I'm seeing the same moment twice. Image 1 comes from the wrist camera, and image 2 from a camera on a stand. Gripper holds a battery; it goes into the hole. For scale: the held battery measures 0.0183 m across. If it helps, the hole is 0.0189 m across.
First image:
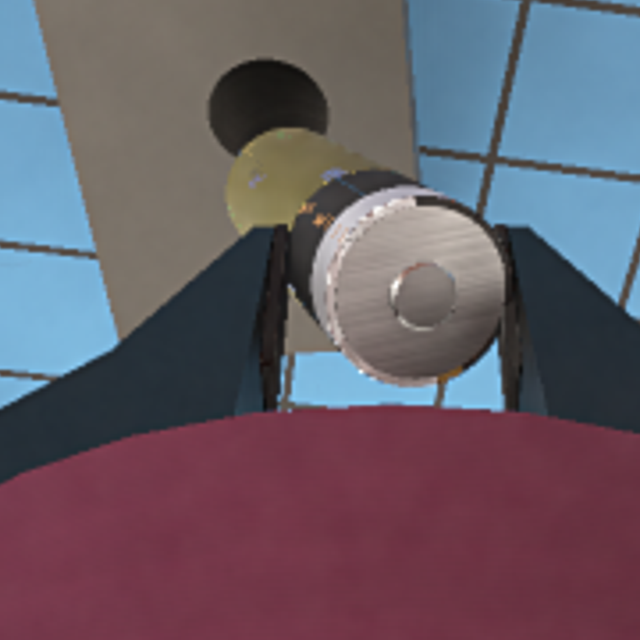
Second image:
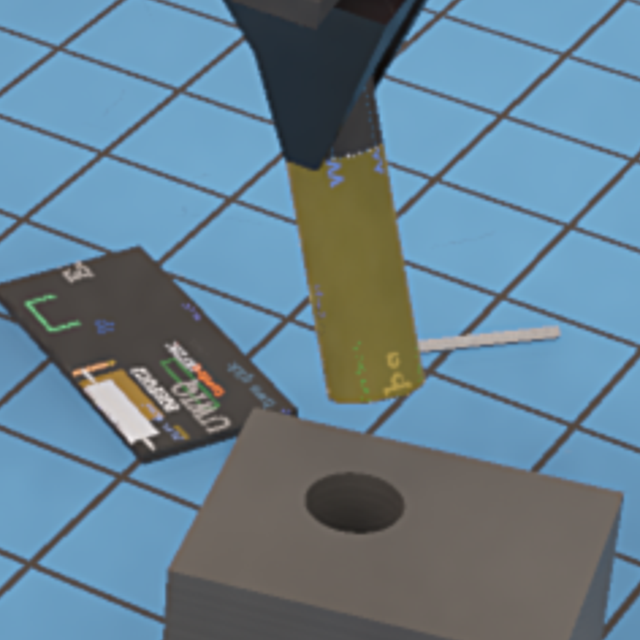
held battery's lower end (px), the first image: (290, 192)
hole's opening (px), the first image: (268, 115)
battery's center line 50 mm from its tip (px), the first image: (380, 262)
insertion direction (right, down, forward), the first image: [0.00, -0.56, 0.83]
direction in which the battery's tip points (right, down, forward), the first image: [-0.26, -0.21, 0.94]
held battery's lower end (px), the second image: (376, 391)
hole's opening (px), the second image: (354, 502)
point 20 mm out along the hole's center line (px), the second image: (363, 417)
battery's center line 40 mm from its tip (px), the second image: (339, 182)
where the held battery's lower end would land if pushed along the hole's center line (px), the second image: (367, 489)
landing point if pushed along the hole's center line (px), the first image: (299, 118)
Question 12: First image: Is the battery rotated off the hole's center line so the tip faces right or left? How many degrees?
left, 11 degrees
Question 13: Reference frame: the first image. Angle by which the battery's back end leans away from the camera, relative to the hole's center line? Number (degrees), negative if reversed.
-24
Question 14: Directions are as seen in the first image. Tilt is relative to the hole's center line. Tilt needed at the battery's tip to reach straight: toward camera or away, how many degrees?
Toward, 24°
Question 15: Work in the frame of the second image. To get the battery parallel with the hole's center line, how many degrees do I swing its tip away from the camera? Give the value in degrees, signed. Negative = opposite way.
21
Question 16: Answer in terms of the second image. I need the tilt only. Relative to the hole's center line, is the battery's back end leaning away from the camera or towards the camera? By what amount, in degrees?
away, 21 degrees
